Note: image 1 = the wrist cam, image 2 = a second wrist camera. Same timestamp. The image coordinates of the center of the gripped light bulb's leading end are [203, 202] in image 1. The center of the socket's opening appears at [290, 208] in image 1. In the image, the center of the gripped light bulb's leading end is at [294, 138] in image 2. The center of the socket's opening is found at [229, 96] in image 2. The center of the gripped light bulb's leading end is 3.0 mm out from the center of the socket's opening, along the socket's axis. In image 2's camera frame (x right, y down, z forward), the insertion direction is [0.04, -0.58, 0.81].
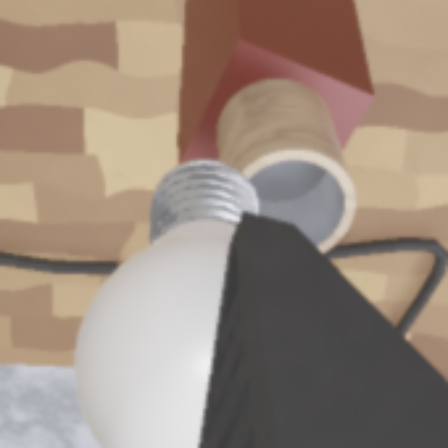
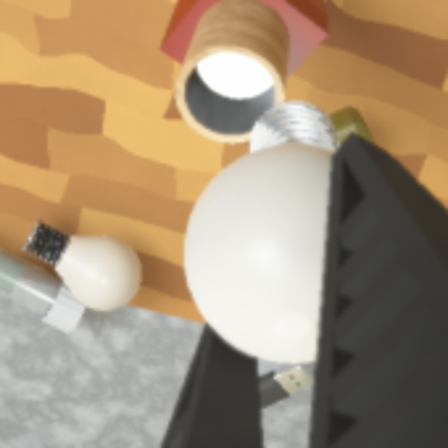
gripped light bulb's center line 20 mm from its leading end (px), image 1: [206, 300]
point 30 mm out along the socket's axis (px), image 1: [320, 351]
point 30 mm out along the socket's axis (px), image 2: [204, 203]
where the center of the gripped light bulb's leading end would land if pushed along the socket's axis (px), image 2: [295, 129]
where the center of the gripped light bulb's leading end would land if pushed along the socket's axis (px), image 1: [202, 191]

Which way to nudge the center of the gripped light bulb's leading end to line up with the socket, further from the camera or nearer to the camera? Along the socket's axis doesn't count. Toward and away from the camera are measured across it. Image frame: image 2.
nearer

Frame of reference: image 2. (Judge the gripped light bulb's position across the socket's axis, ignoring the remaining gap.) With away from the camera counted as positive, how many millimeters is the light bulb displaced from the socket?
4.3 mm

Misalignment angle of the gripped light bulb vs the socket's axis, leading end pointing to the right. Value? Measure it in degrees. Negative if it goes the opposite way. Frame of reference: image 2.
-2

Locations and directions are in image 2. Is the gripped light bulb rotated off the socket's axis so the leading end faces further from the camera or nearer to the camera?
further
